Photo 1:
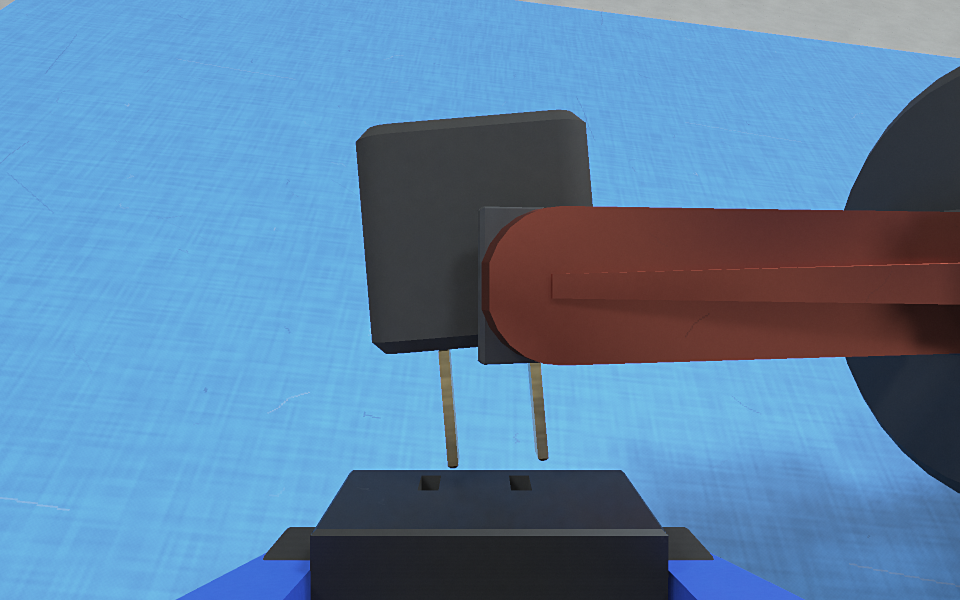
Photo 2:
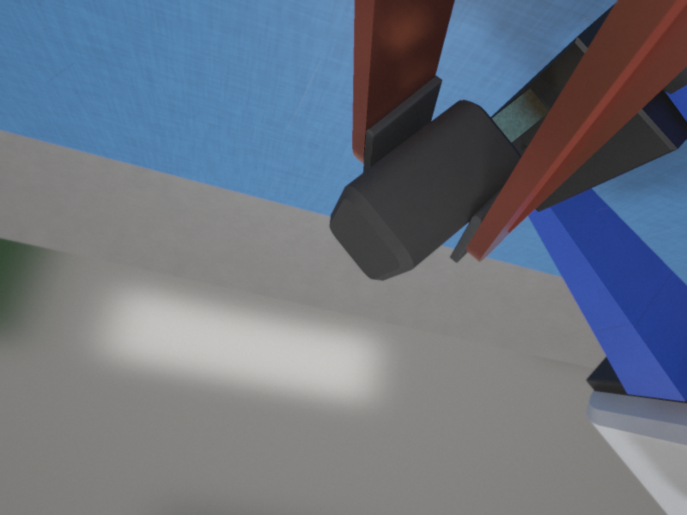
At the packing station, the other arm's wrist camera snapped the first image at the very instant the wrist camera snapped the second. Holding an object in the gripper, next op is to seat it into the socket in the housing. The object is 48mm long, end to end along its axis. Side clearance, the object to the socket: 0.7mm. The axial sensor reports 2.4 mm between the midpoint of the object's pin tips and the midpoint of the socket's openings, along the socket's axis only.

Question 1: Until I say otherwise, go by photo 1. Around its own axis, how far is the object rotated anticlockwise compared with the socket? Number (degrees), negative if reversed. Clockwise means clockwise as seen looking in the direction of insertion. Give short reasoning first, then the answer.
Across its tip, its midline runs from (448, 465) to (547, 456)
Matched to the socket, that would run from (448, 464) to (547, 456)
So it's rolled about 0°
So: 0
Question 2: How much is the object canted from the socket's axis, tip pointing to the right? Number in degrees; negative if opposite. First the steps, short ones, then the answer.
Tip at (497, 460)
30 mm back along its center line: (480, 253)
If it were straight, that would be at (498, 252)
The difference has a component of 17.6 px to the left
At about 6.98 px/mm, that's 17.6 / 6.98 = 2.5 mm
Its tail end leans asin(2.5 / 30) = 5° that way, so its tip points to the right
So: 5
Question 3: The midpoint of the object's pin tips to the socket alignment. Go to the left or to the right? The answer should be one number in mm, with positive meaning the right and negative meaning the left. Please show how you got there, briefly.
Tip at (497, 460), socket at (474, 482)
Gap along the axis ≈ 2.4 mm
Pushed straight in, it lands at (497, 477)
Its miss has a component of 23.0 px to the right
Scale that way ≈ 7.03 px/mm
Offset = 23.0 / 7.03 = 3.3 mm
So: -3.3
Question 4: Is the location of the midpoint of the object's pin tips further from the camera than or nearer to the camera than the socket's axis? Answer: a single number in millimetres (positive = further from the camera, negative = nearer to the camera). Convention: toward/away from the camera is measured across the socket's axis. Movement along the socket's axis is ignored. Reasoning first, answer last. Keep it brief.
Photo 1: tip at (497, 460), socket at (474, 482)
Photo 2: tip at (522, 114), socket at (528, 125)
Let g be the gap along the axis, d the offset away from photo 1's camera, and s the offset to the right in photo 1
s ≈ 3.3 mm
In photo 1 it looks 3.0 mm out along the axis: 0.96 g + 0.26 d = 3.0
In photo 2 it looks -2.7 mm across the axis (down is positive): -1.0 d + 0.07 s = -2.7
Solving: g = 2.3 mm, d = 2.9 mm
So: 2.9
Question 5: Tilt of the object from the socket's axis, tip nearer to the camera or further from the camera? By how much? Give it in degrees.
3 degrees nearer
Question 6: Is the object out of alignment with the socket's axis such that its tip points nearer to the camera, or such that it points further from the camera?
Nearer
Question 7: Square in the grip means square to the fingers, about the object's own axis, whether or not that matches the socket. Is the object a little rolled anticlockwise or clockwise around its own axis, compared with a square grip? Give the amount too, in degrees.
17 degrees clockwise
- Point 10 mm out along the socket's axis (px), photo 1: (474, 411)
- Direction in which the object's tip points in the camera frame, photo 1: [0.08, 1.00, -0.01]
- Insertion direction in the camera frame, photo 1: [0.00, 1.00, 0.04]
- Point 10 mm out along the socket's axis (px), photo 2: (502, 150)
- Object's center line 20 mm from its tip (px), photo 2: (458, 165)
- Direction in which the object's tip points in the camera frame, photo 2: [0.77, -0.61, 0.20]
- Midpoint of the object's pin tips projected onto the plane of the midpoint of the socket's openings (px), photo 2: (529, 108)
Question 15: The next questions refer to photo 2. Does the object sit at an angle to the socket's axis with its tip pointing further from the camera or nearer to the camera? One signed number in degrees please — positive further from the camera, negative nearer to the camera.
-5
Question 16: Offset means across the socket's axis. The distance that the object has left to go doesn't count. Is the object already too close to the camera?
Yes
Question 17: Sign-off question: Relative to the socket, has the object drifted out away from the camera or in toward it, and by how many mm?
In toward the camera, 3.4 mm
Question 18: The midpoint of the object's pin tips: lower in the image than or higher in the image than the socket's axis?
Higher
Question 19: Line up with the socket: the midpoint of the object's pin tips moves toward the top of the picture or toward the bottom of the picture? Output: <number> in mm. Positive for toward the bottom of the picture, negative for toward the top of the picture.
2.7
